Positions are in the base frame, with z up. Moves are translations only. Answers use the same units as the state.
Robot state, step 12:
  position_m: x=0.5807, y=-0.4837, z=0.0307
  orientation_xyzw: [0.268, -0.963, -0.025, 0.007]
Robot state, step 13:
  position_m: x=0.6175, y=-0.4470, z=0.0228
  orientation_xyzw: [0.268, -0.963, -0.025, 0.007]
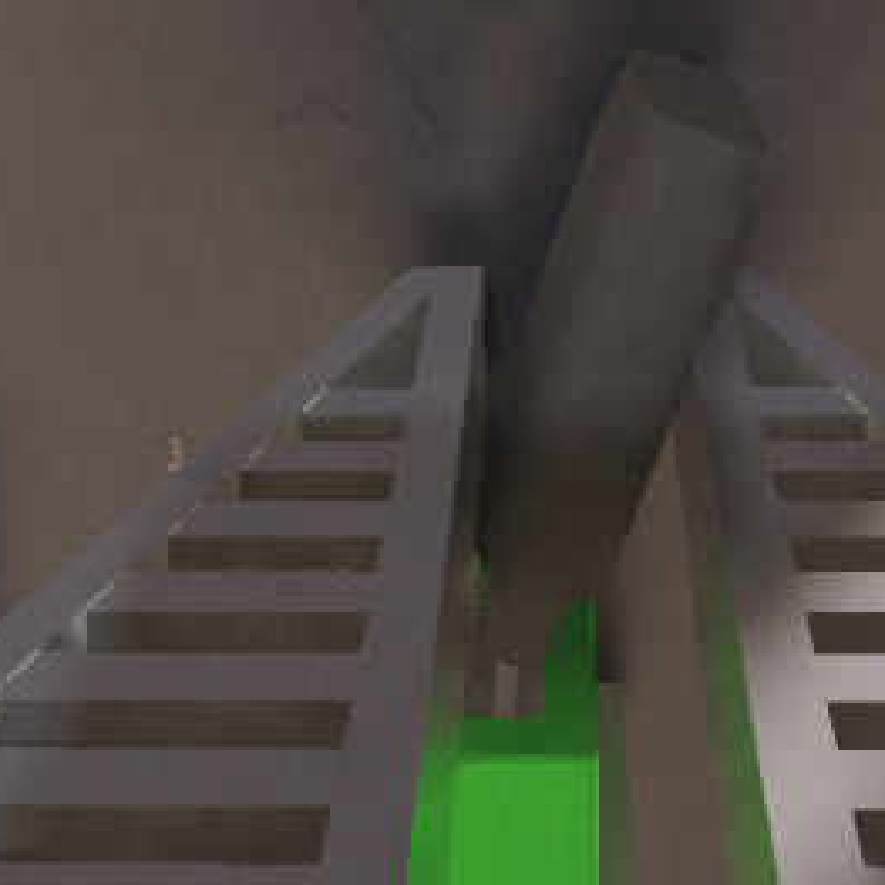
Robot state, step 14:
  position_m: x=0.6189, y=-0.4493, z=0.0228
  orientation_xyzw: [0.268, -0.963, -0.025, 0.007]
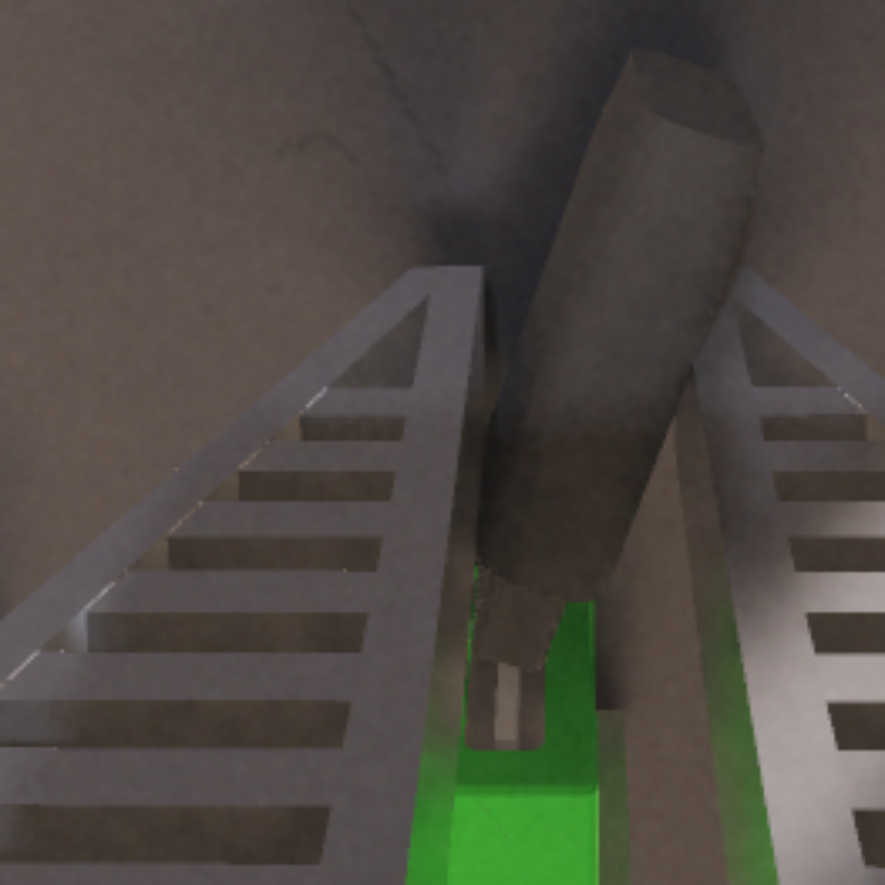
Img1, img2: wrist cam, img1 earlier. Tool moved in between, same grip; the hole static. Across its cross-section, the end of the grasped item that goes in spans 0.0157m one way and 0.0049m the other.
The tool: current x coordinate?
0.6189

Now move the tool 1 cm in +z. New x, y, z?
x=0.6189, y=-0.4493, z=0.0328

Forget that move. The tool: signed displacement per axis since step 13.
x=0.0014, y=-0.0023, z=0.0000

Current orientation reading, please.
[0.268, -0.963, -0.025, 0.007]
